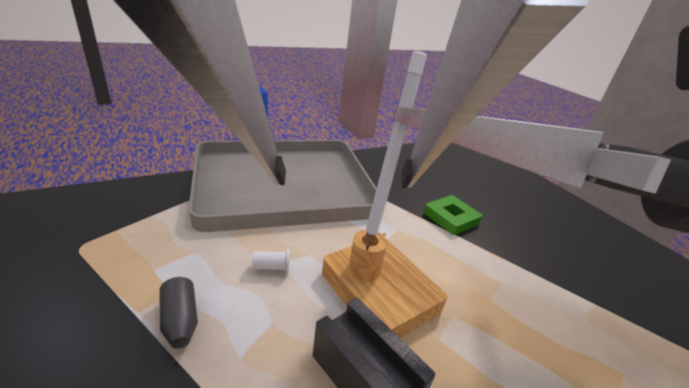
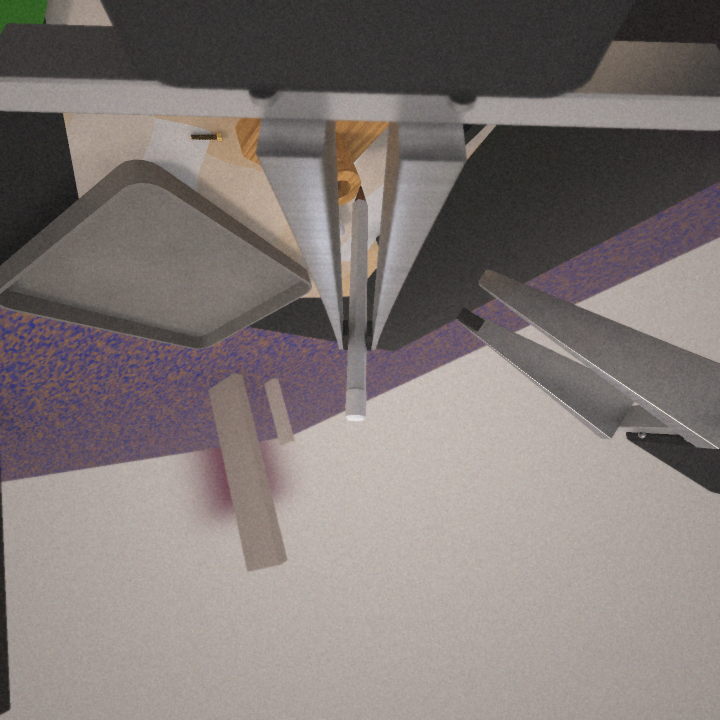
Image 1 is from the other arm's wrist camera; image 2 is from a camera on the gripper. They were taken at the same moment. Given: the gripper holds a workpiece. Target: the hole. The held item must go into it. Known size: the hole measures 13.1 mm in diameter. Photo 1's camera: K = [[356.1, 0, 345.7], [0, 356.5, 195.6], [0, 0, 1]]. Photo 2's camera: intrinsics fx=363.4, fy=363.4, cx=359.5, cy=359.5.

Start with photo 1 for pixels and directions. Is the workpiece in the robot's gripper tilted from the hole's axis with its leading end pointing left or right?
left
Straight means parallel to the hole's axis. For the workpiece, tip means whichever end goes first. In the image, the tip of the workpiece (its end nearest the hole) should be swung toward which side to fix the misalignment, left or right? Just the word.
right
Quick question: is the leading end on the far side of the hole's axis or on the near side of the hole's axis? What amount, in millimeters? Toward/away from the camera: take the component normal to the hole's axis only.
near side, 12.6 mm
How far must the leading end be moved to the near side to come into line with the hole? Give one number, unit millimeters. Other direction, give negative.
-12.6
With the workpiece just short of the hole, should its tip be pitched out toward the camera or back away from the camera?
Back away from the camera
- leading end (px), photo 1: [366, 250]
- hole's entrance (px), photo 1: [370, 240]
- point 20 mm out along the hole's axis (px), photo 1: [374, 218]
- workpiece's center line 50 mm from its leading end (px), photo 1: [384, 184]
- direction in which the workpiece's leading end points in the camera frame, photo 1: [-0.23, 0.94, 0.23]
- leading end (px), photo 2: [360, 186]
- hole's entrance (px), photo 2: [339, 189]
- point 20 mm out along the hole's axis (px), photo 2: [350, 217]
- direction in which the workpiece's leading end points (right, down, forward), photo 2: [0.02, -0.93, 0.37]
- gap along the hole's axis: 0.3 mm
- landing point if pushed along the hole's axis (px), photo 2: [360, 186]
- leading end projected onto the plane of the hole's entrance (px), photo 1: [366, 250]
